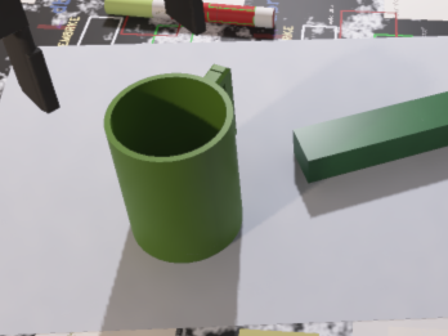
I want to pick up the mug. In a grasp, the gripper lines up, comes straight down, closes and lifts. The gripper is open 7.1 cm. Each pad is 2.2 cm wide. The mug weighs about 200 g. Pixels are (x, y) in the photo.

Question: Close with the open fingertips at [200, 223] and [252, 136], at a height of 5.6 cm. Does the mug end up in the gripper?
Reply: No.
